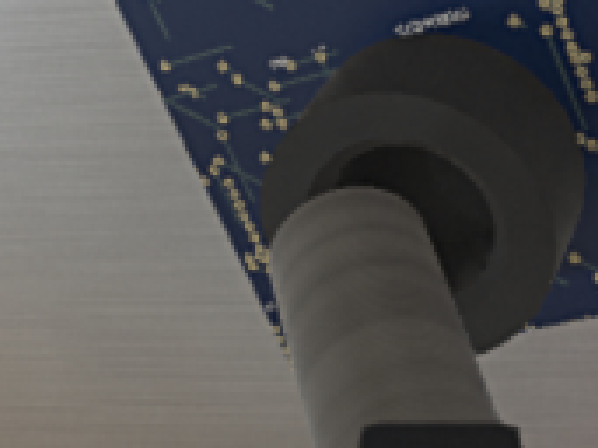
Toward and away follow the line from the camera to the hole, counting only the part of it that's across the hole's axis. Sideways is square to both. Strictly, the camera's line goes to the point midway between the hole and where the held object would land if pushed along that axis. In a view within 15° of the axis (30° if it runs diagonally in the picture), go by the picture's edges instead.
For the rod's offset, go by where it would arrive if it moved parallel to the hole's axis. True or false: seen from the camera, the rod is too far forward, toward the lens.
True
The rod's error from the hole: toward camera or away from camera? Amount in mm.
Toward camera, 3.6 mm.
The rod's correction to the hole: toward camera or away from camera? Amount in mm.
Away from camera, 3.6 mm.
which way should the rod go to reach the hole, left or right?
right
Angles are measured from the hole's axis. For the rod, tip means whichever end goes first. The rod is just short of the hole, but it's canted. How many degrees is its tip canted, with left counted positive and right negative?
+27.8°
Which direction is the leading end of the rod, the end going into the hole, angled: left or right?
left
